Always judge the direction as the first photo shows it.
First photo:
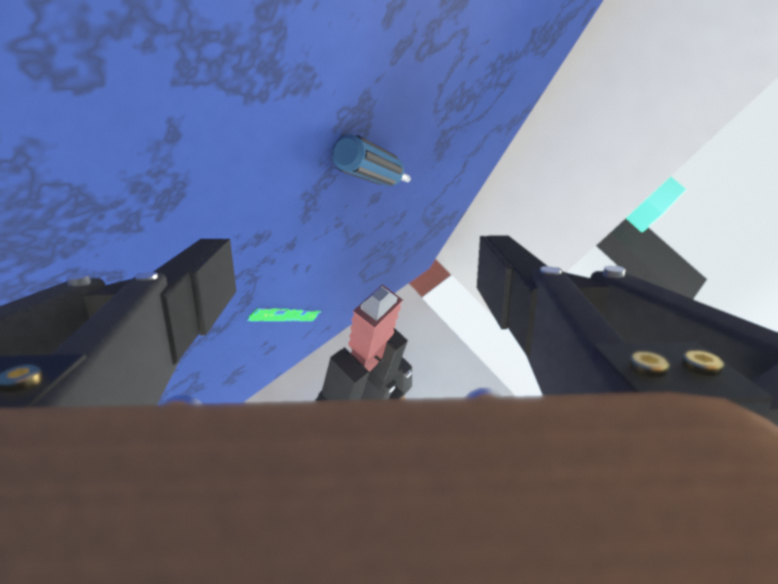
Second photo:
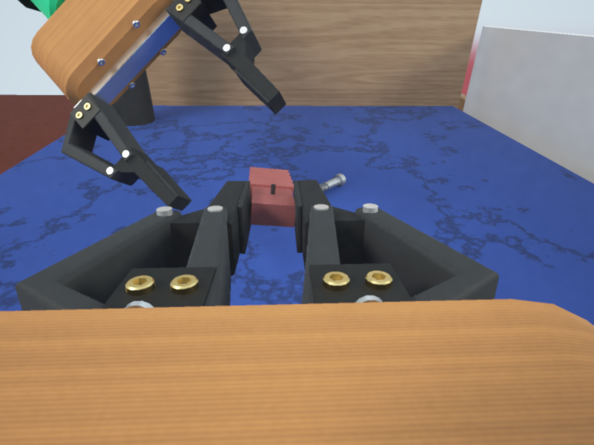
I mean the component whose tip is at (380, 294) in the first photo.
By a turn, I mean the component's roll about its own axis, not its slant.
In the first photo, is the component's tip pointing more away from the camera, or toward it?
Toward
